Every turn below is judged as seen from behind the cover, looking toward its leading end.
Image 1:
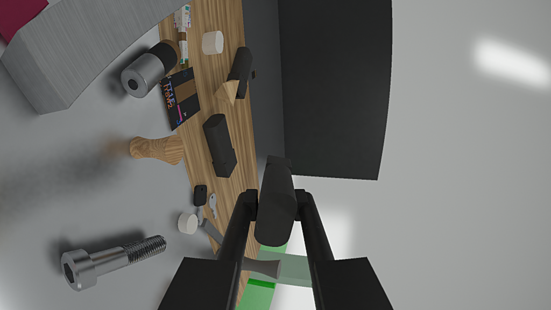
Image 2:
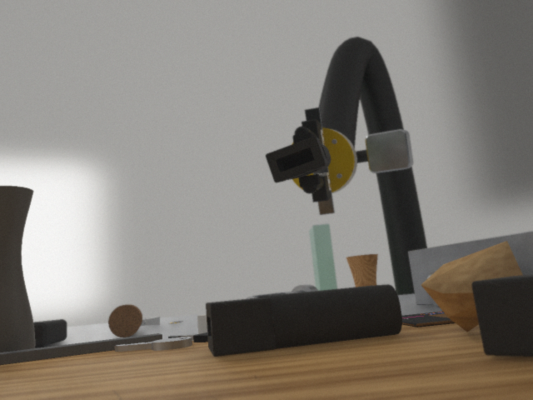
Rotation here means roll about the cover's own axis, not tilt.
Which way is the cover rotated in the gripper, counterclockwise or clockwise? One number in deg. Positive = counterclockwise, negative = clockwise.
-11
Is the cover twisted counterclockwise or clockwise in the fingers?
Clockwise
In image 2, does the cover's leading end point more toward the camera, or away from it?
Toward
